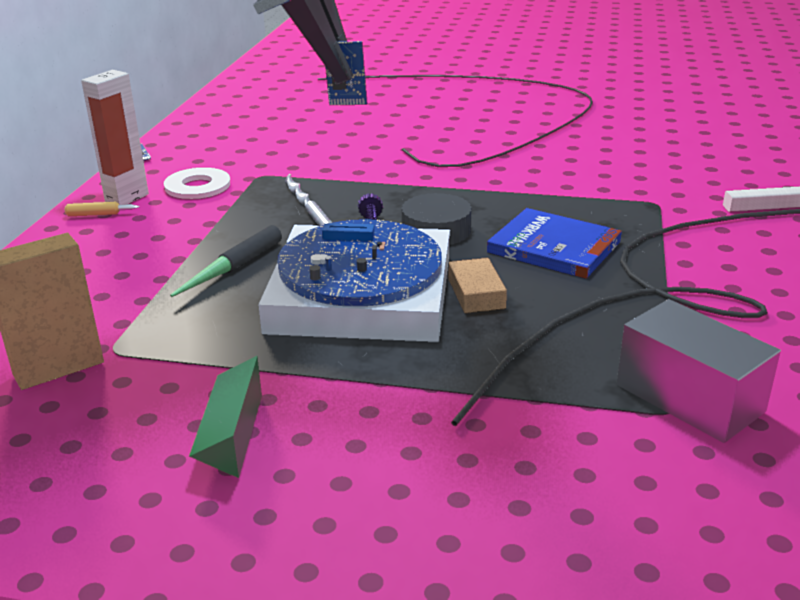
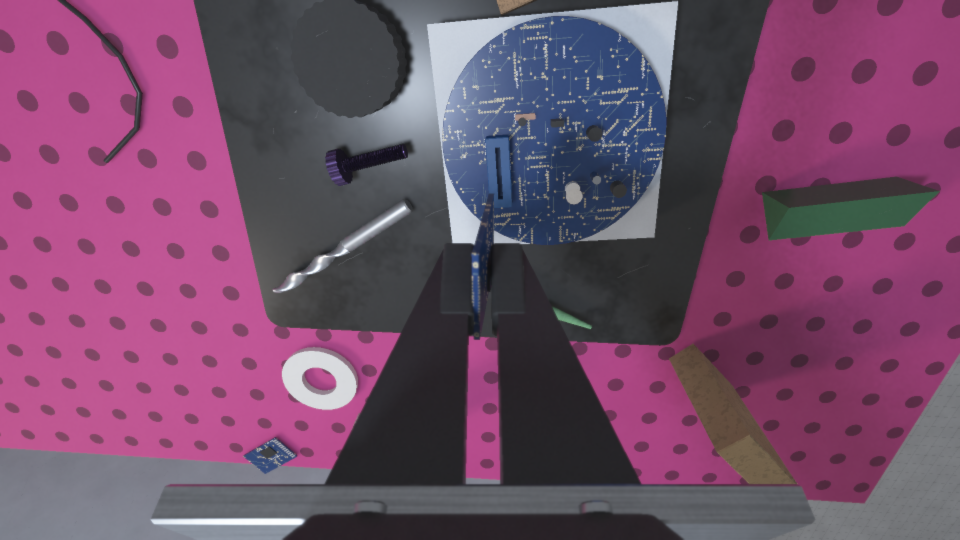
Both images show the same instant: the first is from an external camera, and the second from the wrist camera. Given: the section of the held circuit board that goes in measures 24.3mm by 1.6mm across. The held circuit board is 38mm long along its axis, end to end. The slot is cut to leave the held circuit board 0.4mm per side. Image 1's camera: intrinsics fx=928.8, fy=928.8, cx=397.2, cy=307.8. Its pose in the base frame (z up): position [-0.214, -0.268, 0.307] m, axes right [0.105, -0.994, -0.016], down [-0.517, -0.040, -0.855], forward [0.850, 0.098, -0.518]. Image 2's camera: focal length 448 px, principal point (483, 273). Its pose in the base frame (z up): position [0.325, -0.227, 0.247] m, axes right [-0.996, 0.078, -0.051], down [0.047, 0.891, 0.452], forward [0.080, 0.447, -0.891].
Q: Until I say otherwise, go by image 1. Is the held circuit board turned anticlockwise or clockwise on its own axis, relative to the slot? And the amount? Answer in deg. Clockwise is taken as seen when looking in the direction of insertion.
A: Clockwise, 4 degrees
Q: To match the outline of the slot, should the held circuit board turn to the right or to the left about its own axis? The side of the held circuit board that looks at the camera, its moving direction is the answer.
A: Right
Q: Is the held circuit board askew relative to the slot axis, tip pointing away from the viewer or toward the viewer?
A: Toward
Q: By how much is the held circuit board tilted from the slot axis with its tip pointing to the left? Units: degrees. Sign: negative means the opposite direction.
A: -3
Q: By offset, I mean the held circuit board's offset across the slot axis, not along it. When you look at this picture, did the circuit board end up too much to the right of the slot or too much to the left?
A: right
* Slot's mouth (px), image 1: (348, 227)
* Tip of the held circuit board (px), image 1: (348, 105)
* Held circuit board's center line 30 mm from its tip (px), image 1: (343, 55)
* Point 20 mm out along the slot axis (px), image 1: (346, 199)
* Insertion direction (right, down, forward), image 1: [0.02, 0.86, 0.52]
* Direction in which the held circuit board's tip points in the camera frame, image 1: [0.07, 0.89, 0.45]
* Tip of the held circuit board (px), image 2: (491, 230)
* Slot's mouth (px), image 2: (499, 174)
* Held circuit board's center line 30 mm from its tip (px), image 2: (480, 281)
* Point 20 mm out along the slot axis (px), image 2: (498, 185)
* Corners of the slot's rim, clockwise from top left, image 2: (494, 147), (500, 147), (503, 199), (498, 199)
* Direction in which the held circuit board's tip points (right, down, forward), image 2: [0.11, -0.50, 0.86]
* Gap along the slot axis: 83.1 mm
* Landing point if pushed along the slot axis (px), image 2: (497, 166)
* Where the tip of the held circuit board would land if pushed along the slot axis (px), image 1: (353, 226)
